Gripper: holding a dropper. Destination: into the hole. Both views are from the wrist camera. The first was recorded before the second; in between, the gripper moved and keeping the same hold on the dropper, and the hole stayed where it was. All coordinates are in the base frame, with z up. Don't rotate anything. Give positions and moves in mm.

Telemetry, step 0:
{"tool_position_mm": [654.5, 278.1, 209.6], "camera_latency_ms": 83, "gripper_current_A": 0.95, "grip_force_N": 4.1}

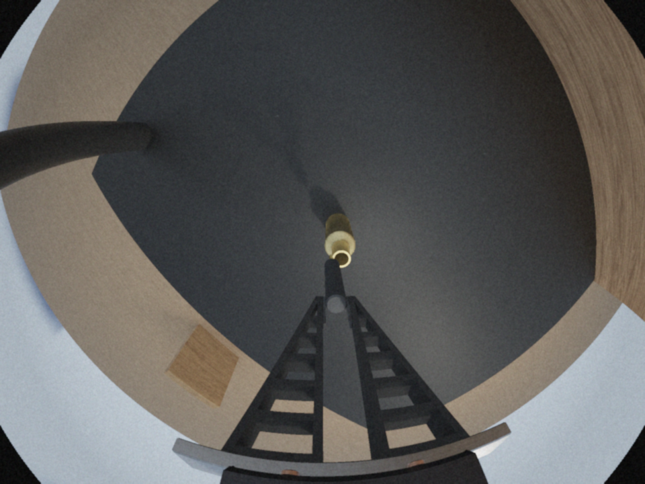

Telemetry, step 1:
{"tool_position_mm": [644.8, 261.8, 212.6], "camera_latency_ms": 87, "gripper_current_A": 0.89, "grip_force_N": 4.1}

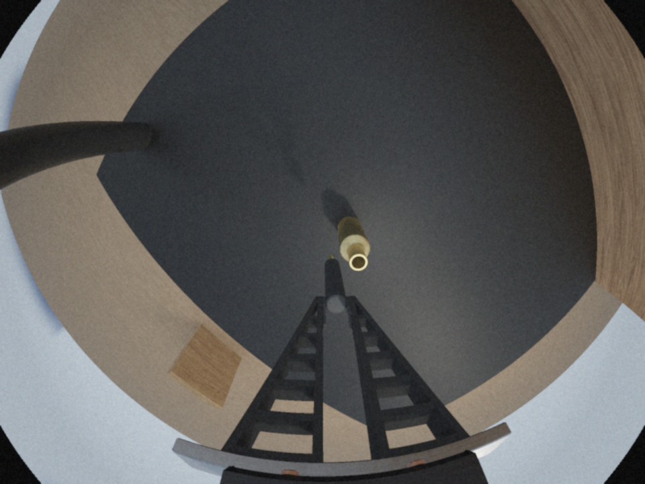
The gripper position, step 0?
[654.5, 278.1, 209.6]
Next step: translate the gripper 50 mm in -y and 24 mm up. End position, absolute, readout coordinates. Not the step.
[644.8, 211.8, 236.6]
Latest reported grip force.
4.1 N
